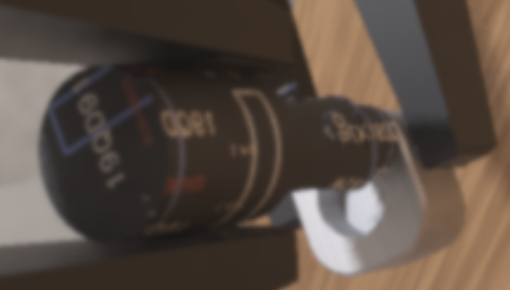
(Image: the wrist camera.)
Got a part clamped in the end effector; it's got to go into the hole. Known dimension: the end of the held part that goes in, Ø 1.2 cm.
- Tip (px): [366, 142]
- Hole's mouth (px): [351, 197]
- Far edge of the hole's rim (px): [318, 198]
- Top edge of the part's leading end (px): [364, 106]
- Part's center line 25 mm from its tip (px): [278, 146]

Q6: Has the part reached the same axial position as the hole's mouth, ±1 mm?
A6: Yes
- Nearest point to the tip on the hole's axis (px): [349, 198]
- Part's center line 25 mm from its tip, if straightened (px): [283, 139]
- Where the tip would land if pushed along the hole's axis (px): [367, 142]

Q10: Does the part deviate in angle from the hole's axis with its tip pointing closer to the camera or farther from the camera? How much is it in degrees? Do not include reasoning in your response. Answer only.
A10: 2° closer

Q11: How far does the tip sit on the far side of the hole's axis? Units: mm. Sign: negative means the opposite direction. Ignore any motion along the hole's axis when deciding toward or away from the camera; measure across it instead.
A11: -3

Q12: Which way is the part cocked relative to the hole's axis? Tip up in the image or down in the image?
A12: Up

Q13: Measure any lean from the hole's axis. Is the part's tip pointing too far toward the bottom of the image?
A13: No
